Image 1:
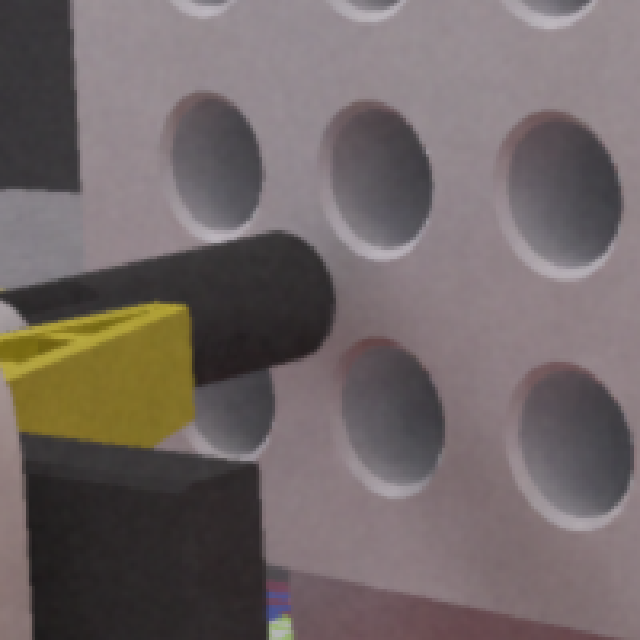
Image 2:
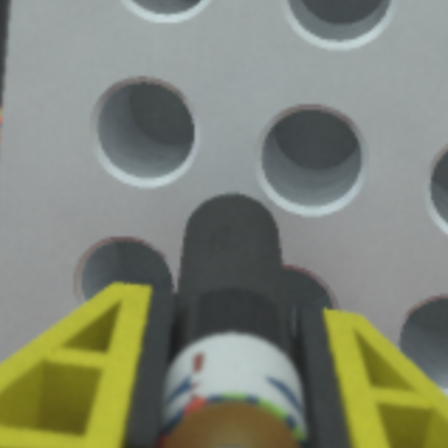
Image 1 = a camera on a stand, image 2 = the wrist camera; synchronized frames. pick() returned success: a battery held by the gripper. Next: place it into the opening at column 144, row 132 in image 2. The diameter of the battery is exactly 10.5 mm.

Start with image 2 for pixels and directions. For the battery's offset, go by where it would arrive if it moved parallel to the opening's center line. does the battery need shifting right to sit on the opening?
no
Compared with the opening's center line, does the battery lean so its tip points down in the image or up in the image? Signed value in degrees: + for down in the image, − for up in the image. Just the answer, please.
-1.3
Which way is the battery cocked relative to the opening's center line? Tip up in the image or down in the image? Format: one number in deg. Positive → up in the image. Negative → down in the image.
1.3
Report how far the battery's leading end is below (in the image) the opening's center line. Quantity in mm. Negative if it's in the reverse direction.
11
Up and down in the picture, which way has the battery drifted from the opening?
Down
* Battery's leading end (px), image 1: x=286, y=294
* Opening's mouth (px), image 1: x=210, y=166
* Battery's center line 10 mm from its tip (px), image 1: x=207, y=314
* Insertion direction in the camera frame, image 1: [0.77, -0.07, 0.63]
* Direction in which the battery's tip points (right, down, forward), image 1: [0.68, -0.07, 0.73]
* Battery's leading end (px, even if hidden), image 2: x=231, y=237
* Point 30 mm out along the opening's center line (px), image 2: x=66, y=212
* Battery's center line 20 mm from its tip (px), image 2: x=231, y=314
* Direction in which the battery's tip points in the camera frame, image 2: [0.00, -0.26, 0.97]
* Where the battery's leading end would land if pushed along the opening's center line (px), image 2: x=235, y=228
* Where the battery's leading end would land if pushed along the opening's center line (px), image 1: x=315, y=289
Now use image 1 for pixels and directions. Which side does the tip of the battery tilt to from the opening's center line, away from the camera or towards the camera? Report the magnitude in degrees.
7.4 deg away
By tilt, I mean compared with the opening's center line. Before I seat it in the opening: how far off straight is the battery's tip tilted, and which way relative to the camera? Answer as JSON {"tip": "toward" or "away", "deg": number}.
{"tip": "away", "deg": 7.4}
